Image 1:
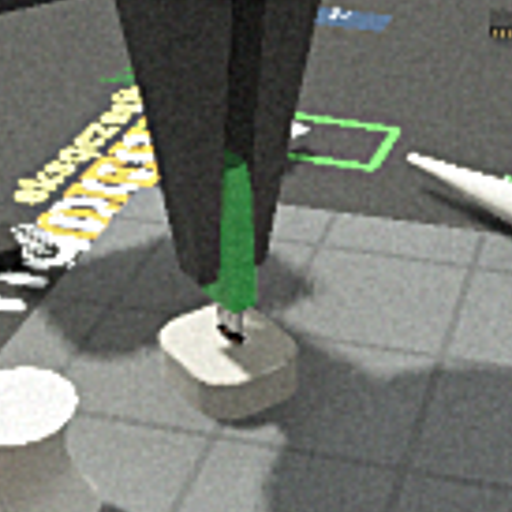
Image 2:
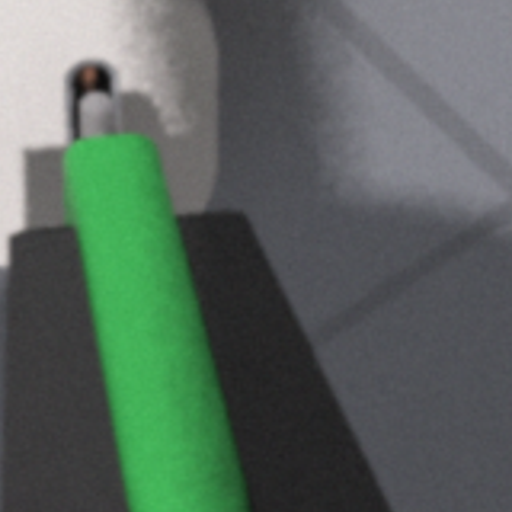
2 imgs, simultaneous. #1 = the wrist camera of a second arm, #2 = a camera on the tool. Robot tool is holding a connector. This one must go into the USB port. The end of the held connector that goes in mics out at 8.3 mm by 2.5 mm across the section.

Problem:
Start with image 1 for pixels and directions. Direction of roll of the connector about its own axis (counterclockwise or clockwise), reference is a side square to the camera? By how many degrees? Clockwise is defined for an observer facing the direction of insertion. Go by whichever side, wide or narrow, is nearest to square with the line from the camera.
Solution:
Hard to tell from this view: probably between 24 degrees counterclockwise and 64 degrees counterclockwise. I'd look again from closer, or from another side.

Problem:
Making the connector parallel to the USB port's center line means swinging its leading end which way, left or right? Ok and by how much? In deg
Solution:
0 degrees

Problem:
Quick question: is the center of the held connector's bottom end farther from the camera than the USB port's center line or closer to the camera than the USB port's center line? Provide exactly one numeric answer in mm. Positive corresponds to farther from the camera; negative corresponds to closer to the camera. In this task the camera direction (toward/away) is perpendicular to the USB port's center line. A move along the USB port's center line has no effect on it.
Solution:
-0.1

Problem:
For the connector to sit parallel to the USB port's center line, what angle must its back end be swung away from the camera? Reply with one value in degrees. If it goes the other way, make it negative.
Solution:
0

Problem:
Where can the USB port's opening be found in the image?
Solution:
[231, 333]

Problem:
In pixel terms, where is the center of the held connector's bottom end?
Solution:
[230, 324]

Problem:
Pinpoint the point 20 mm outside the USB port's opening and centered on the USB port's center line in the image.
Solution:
[226, 253]

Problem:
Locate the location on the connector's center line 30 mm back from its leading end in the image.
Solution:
[222, 199]

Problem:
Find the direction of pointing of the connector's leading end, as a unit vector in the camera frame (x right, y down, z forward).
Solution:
[0.00, 0.80, 0.60]

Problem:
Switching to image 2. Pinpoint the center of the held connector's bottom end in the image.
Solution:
[96, 132]

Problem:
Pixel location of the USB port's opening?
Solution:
[92, 110]

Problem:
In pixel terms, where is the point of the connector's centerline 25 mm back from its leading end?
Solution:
[158, 424]

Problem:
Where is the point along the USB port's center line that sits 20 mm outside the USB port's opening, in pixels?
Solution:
[139, 327]

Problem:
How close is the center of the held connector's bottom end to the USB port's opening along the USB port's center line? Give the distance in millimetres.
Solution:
2.4 mm

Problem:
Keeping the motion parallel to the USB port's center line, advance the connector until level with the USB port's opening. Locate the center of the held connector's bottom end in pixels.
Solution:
[91, 110]

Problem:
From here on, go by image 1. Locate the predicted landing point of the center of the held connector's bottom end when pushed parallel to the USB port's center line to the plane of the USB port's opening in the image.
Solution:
[230, 333]
